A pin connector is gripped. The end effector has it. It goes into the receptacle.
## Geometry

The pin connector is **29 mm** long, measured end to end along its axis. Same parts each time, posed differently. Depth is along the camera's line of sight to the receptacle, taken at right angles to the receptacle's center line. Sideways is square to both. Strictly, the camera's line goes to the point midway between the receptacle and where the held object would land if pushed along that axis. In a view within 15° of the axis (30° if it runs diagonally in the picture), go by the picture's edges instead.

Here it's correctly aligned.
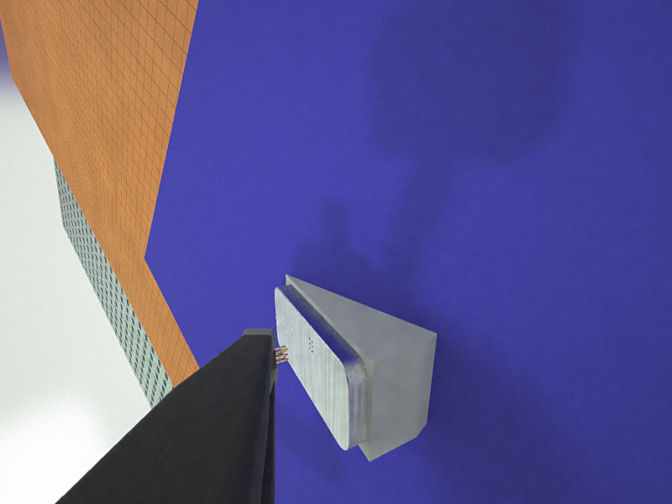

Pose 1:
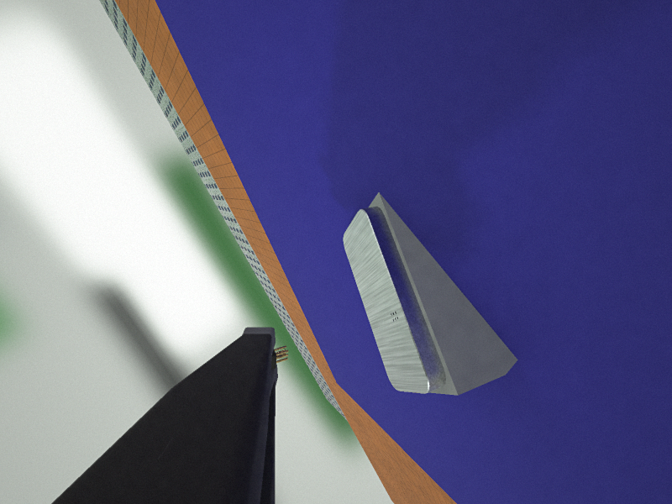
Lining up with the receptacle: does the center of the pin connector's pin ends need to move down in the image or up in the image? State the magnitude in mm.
Up, 1 mm
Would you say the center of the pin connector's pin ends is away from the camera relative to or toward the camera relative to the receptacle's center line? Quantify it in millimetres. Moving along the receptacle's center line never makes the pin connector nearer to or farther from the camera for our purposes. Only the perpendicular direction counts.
Away, 12 mm
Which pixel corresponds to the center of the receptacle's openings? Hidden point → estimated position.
x=394, y=316
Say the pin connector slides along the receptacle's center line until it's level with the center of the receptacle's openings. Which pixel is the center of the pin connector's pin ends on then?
x=385, y=321
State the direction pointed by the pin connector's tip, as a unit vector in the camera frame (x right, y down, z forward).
[0.88, -0.15, 0.44]
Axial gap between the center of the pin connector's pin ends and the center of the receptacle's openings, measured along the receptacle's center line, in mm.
50 mm

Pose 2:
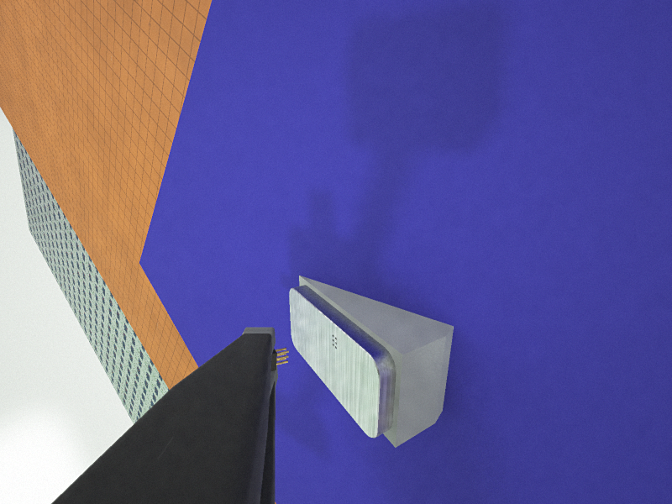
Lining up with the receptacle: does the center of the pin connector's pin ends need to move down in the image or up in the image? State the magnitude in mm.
Down, 2 mm
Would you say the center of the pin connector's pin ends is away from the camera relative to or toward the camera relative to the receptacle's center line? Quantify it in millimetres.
Toward, 1 mm
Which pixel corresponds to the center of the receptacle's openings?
x=334, y=341
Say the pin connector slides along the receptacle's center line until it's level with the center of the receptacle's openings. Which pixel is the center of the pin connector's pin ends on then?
x=334, y=338
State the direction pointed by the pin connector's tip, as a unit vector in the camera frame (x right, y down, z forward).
[0.86, -0.05, 0.50]
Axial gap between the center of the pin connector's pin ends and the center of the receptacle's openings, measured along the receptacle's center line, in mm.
25 mm

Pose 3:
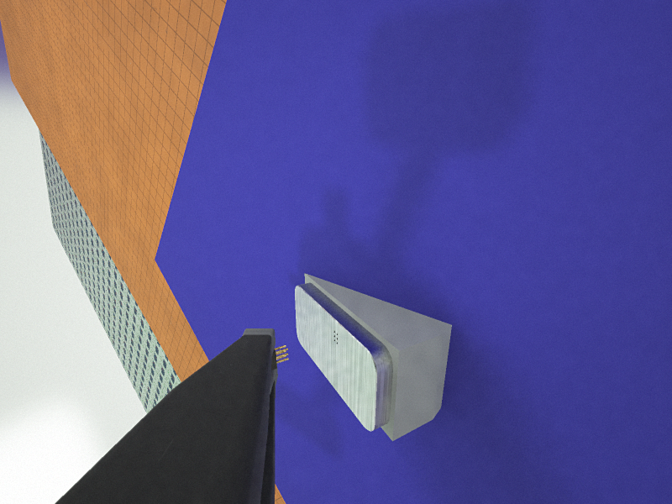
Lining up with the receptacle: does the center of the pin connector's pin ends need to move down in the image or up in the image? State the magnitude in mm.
0 mm
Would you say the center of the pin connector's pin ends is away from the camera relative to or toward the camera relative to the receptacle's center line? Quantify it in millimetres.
Toward, 7 mm
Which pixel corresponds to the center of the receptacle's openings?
x=335, y=337
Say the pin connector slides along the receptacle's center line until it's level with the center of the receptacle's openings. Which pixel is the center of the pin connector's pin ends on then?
x=341, y=335
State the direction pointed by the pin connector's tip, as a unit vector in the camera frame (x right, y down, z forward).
[0.87, -0.16, 0.46]
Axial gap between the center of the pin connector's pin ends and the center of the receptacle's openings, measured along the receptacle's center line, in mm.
28 mm

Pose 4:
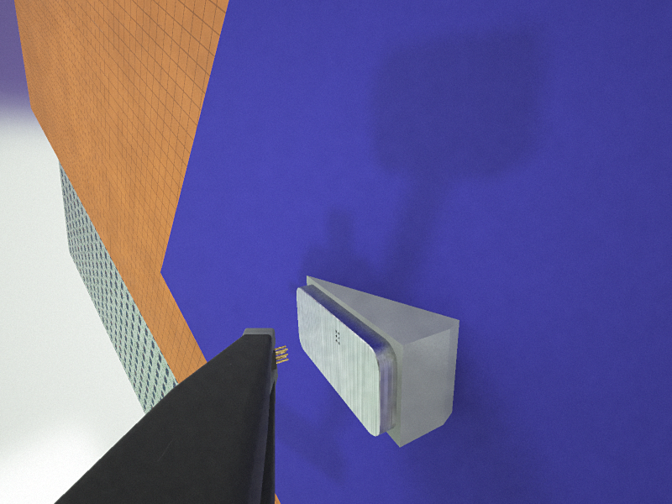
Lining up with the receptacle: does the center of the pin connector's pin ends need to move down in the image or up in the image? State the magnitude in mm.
0 mm
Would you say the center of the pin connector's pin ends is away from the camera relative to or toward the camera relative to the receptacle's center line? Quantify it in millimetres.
0 mm
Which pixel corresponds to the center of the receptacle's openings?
x=337, y=337
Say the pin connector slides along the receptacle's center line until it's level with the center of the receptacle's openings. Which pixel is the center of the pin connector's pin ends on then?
x=337, y=337
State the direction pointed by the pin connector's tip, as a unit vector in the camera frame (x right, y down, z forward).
[0.88, -0.14, 0.45]
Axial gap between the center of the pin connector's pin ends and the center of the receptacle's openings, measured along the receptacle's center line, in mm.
26 mm

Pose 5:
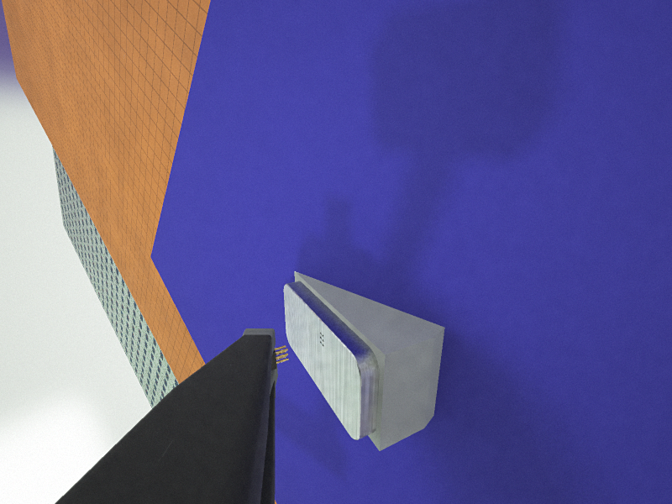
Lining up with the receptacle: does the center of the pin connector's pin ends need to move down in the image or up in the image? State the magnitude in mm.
Up, 1 mm
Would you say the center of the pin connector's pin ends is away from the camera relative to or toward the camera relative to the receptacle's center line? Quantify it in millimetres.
Toward, 2 mm
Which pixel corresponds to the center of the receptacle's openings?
x=321, y=339
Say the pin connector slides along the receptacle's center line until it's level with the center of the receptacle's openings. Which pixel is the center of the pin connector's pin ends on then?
x=323, y=341
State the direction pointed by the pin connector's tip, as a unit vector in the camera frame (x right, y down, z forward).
[0.88, -0.15, 0.44]
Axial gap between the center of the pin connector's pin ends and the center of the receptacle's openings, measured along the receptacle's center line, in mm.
18 mm

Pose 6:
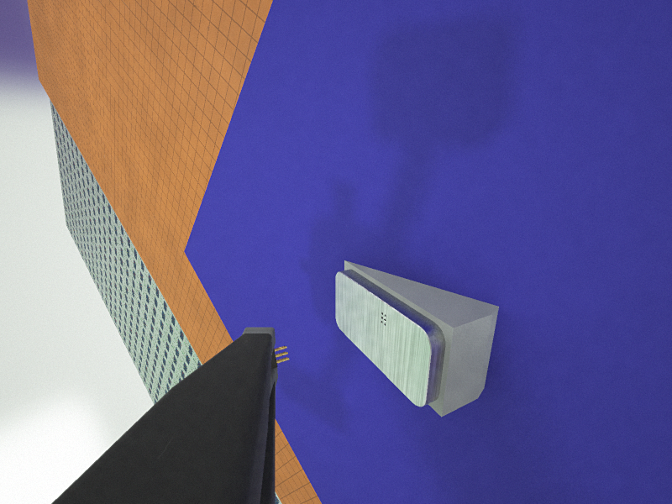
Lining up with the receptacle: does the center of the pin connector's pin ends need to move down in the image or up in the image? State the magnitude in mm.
Up, 2 mm
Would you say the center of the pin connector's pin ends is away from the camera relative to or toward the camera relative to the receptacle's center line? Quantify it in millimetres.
Toward, 1 mm
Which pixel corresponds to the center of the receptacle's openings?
x=383, y=318
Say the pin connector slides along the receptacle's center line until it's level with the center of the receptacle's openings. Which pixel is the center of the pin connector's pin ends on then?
x=386, y=322
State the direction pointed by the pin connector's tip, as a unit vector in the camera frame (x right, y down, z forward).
[0.88, -0.15, 0.44]
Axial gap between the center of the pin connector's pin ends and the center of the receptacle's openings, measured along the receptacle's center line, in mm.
54 mm

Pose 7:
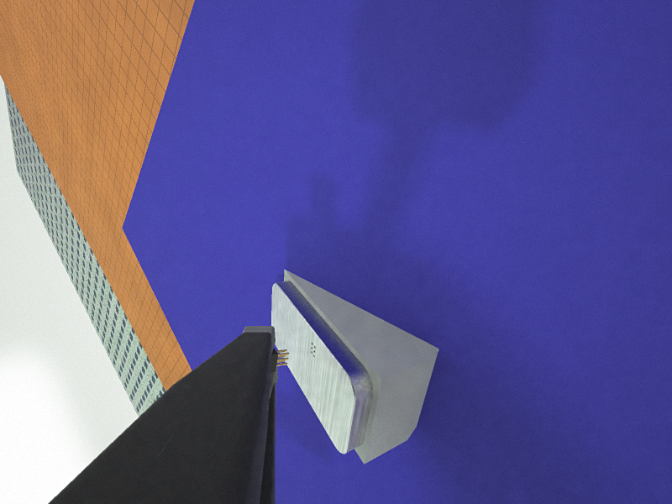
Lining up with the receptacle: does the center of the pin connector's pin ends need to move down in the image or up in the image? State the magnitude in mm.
0 mm
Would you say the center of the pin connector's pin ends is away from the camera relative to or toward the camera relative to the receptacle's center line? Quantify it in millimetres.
Away, 2 mm
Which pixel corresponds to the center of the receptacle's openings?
x=313, y=349
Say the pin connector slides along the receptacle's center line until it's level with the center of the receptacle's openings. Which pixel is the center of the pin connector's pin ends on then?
x=311, y=349
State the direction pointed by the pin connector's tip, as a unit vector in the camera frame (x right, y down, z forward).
[0.83, 0.03, 0.55]
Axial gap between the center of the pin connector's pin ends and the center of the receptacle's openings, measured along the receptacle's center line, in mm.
12 mm
